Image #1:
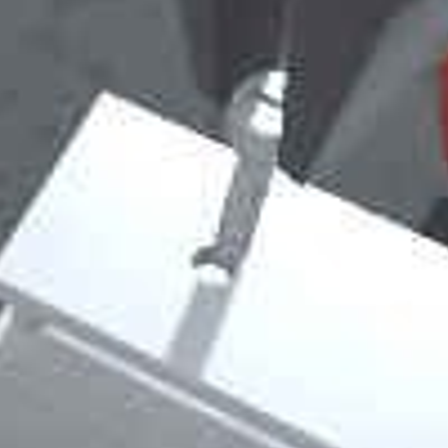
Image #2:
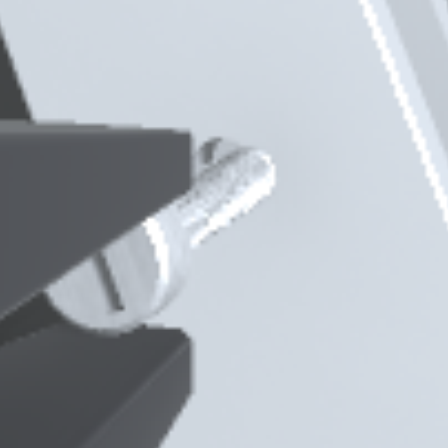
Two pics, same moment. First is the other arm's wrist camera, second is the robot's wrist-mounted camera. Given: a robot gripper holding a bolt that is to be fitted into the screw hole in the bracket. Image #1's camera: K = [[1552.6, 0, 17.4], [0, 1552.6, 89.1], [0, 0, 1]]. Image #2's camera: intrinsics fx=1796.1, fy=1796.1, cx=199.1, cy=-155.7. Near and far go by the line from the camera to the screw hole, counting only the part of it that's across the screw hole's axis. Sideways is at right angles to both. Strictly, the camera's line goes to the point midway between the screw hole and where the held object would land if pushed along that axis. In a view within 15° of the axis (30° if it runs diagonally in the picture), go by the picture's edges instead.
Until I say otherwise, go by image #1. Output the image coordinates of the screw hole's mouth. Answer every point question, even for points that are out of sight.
[213, 265]
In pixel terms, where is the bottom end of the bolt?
[230, 249]
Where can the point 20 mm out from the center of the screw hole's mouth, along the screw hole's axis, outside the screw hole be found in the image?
[233, 186]
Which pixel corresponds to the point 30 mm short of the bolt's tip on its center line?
[271, 117]
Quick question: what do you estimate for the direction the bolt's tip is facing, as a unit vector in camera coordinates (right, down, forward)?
[-0.04, 0.57, 0.82]
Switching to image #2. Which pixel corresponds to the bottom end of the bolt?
[249, 176]
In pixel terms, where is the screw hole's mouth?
[222, 172]
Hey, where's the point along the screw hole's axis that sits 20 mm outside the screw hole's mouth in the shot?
[128, 218]
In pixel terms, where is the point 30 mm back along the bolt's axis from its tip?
[114, 255]
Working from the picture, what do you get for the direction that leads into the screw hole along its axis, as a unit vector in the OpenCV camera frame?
[0.36, 0.00, 0.93]
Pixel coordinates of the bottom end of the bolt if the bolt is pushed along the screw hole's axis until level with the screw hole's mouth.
[253, 174]
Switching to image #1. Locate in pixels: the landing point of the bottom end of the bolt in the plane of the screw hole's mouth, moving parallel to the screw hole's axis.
[229, 253]
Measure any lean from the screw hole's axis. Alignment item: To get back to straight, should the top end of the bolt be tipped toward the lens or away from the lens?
The top end should be tipped 2° toward the lens.
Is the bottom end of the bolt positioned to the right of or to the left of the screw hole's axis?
right
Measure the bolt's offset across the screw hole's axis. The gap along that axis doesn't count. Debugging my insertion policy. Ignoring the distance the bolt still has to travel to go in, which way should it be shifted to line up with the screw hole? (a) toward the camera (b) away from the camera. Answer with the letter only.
a
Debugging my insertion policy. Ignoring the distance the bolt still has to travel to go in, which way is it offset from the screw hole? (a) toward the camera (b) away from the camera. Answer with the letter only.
b
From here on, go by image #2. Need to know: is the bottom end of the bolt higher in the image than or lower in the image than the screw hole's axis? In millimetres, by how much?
lower, 1 mm
